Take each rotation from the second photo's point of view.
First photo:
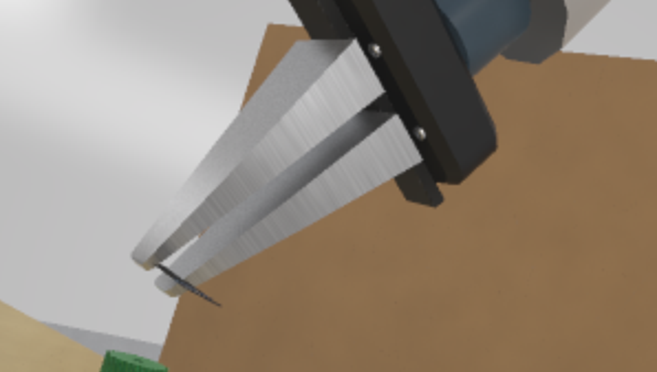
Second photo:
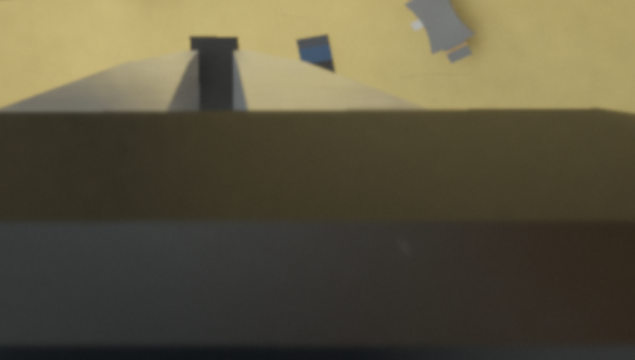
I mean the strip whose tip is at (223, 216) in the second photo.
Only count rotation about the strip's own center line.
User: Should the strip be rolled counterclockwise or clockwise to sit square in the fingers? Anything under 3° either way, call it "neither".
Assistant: Counterclockwise
